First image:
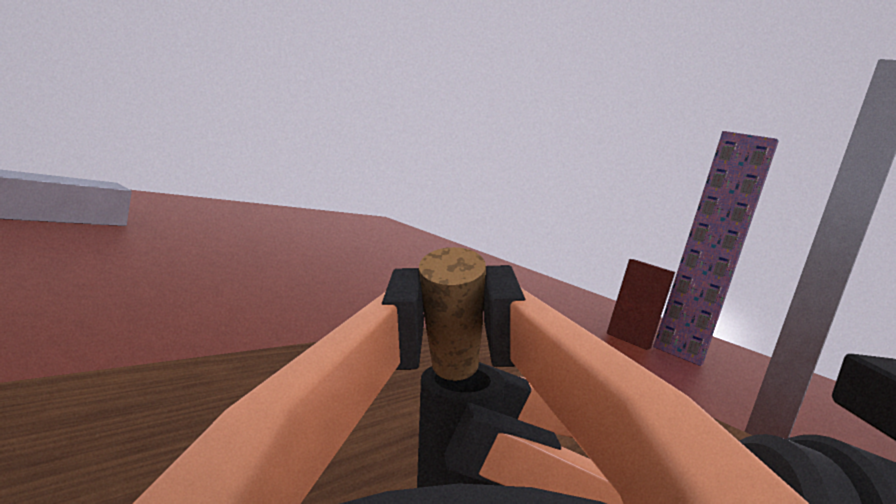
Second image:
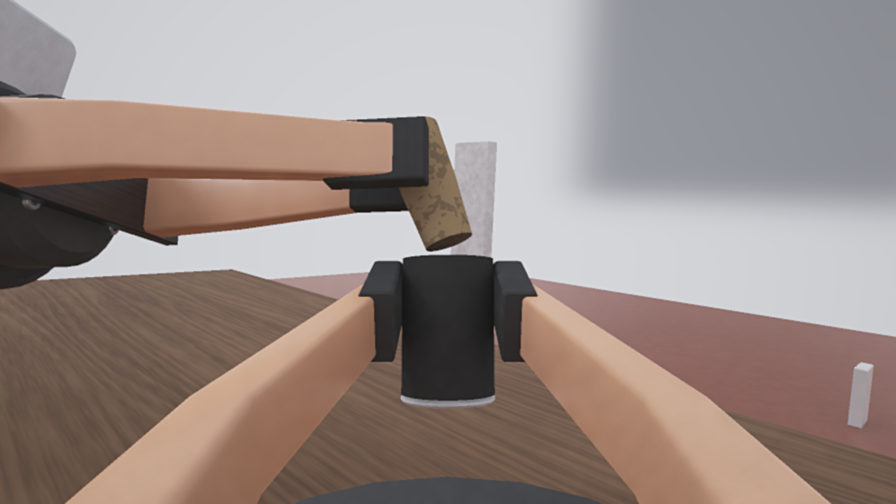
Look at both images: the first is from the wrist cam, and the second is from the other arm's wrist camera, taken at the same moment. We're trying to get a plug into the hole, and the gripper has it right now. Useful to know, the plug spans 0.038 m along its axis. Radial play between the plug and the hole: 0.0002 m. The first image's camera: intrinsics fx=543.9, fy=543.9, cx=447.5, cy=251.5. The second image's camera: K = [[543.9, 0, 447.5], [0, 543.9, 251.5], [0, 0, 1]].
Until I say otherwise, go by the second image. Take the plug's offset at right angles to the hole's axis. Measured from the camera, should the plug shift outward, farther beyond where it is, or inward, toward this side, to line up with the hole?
Inward

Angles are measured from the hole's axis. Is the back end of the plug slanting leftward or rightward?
It slants leftward.

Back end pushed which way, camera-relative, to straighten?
Toward the camera.
